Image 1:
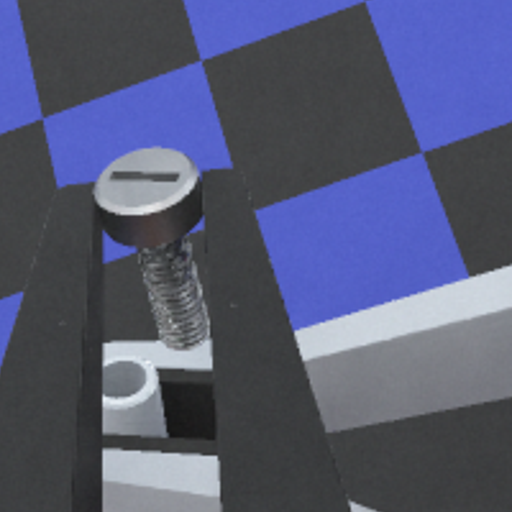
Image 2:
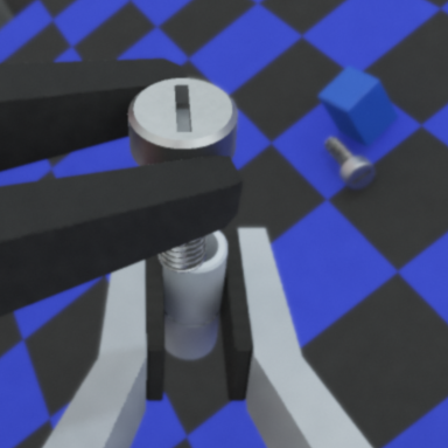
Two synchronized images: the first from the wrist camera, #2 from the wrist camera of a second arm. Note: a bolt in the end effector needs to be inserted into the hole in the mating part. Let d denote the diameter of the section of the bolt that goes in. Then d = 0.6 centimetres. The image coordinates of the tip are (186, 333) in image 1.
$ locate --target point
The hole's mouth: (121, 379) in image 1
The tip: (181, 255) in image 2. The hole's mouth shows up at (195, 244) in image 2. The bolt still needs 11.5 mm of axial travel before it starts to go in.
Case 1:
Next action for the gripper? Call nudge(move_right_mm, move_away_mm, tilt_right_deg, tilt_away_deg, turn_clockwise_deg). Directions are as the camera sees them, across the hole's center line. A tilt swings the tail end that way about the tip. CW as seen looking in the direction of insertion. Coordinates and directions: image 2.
nudge(1.7, 10.6, 2, -5, 0)
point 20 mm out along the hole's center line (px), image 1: (98, 252)
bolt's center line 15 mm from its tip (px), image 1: (159, 233)
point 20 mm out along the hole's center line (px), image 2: (203, 144)
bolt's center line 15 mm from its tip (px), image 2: (182, 163)
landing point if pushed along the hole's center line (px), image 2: (178, 308)
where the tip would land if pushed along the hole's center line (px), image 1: (196, 406)
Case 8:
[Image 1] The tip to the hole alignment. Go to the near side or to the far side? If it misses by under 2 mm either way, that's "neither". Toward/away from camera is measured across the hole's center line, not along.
far side
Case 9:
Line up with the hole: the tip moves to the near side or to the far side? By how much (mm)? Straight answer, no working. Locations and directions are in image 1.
7 mm to the far side
